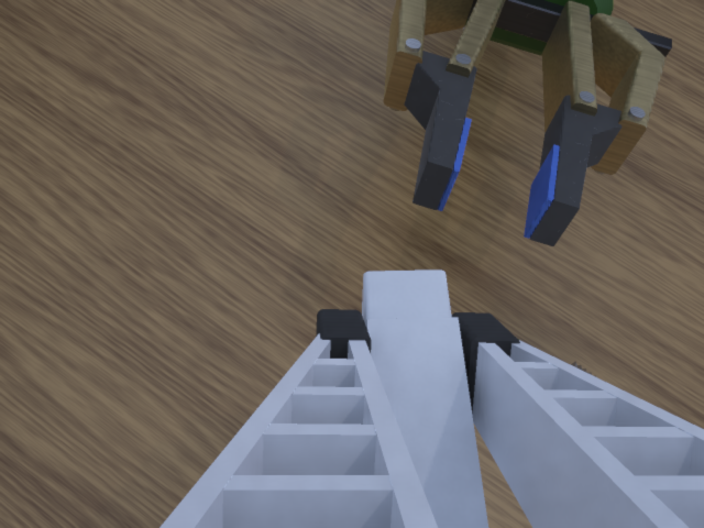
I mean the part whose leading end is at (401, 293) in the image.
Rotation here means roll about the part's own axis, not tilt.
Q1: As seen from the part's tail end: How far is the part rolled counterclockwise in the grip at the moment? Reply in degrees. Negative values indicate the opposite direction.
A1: 4.6
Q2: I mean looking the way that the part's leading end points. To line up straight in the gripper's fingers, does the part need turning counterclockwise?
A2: no
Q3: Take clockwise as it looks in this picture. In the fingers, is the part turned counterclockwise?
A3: yes
